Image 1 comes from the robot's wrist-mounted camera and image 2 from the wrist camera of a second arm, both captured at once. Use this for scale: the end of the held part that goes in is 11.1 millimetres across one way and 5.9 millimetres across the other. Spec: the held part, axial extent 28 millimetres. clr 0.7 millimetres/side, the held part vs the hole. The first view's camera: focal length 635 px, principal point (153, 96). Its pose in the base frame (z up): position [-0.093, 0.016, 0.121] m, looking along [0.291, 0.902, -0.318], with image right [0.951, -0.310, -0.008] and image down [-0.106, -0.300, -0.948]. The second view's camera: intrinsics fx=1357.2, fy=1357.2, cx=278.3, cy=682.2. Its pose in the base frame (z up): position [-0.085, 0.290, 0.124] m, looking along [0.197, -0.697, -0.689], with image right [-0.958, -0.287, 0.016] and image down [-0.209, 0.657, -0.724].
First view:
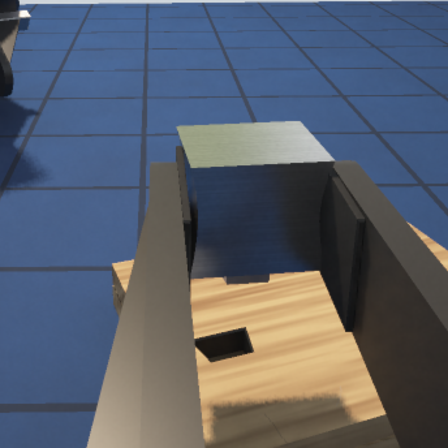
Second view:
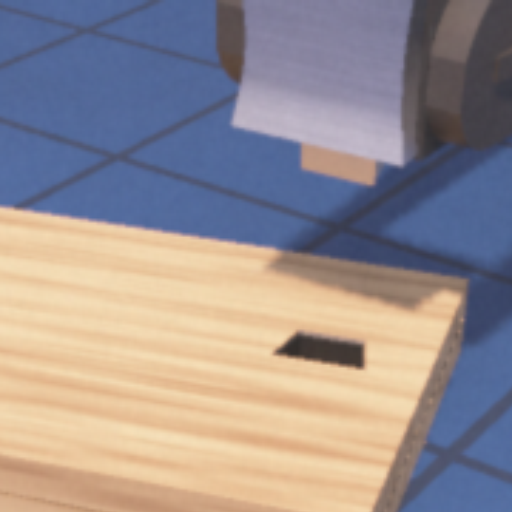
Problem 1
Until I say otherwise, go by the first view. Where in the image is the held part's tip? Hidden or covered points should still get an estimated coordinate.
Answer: (244, 275)
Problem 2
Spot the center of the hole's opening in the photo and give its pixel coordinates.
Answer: (225, 345)
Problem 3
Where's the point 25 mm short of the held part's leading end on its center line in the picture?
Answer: (249, 159)
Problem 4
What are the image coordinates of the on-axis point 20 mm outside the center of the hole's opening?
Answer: (227, 266)
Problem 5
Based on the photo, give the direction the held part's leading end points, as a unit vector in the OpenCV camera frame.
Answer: [0.01, 0.95, 0.32]
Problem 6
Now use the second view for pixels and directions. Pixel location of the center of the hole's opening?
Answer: (324, 348)
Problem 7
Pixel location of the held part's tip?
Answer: (346, 169)
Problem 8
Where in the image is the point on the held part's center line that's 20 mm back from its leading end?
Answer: (355, 13)
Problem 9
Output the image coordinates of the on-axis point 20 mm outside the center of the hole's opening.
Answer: (330, 214)
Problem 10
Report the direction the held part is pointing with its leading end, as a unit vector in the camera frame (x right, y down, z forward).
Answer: [-0.02, 0.72, 0.69]
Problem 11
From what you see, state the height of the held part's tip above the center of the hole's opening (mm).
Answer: 23.0 mm
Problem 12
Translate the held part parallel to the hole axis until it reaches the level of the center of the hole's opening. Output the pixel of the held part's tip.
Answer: (339, 323)
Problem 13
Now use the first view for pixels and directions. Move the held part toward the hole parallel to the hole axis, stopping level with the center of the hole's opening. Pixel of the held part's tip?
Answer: (240, 369)
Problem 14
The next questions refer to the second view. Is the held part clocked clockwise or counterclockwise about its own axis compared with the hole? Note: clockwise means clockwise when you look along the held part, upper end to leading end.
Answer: Clockwise
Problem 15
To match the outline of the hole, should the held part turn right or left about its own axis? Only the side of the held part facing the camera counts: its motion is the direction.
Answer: Right
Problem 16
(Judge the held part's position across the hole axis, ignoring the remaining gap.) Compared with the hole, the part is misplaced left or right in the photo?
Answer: Right
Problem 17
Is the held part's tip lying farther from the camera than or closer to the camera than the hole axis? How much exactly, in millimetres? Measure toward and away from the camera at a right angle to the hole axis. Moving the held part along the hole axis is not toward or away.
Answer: Farther, 7.6 mm
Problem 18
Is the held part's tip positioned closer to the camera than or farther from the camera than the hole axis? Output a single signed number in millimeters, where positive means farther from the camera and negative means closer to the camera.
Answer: 7.6
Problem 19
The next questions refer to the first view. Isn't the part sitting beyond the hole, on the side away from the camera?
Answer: No
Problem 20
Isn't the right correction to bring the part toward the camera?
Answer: No
